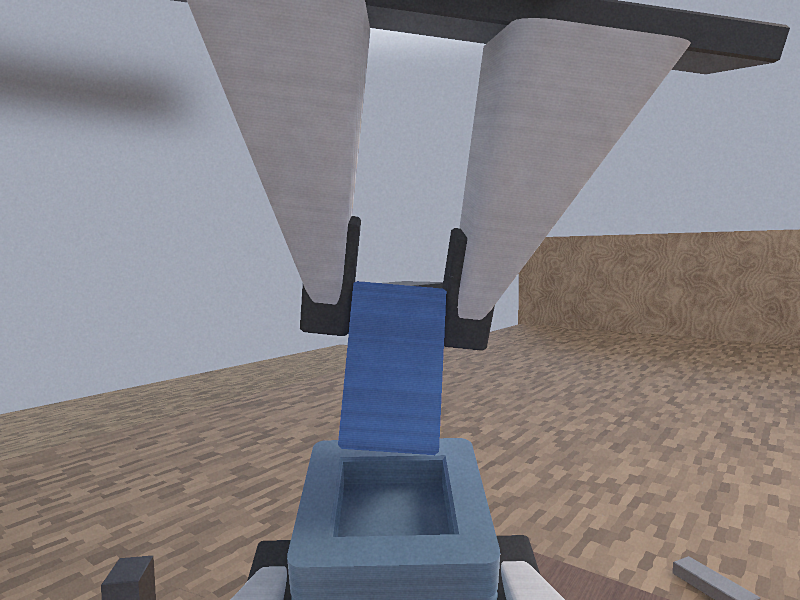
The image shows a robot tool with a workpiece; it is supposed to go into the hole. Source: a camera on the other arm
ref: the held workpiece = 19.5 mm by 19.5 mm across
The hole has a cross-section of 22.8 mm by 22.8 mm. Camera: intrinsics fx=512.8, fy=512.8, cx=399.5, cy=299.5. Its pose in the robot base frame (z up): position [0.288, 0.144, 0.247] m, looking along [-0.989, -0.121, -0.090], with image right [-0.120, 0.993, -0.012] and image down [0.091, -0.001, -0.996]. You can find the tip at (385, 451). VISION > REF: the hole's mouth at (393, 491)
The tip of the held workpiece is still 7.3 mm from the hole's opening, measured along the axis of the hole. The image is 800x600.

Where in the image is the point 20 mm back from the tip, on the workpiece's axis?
(392, 356)
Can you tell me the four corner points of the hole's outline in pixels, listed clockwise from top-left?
(343, 459), (442, 457), (454, 531), (332, 533)
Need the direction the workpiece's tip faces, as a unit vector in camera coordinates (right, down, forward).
[-0.07, 0.96, -0.27]
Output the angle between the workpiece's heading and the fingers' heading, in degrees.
34
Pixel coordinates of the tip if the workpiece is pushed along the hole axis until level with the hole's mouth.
(386, 480)
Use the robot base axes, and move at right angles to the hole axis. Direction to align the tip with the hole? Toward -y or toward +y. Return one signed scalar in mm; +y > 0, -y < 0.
1.9
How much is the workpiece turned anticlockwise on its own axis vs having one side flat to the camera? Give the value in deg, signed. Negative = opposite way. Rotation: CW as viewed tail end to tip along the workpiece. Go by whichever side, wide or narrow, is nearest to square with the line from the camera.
3
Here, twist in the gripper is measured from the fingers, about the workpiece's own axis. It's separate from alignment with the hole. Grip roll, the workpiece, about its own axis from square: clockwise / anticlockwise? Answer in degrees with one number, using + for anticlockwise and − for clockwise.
0
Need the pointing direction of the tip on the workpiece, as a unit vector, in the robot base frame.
[0.36, -0.04, -0.93]
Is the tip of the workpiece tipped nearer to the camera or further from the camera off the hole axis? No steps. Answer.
Nearer
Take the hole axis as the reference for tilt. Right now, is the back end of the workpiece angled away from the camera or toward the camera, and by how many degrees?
Away from the camera, 34 degrees
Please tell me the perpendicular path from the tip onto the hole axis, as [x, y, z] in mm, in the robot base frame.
[3.3, 1.9, -0.8]
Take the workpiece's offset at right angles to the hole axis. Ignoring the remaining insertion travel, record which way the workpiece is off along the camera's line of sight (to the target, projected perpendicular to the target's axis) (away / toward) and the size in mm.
Away, 3.7 mm
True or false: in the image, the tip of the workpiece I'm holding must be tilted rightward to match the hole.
True
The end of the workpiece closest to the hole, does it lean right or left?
It leans left.
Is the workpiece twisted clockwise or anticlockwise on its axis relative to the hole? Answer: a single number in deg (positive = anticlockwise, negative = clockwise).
2
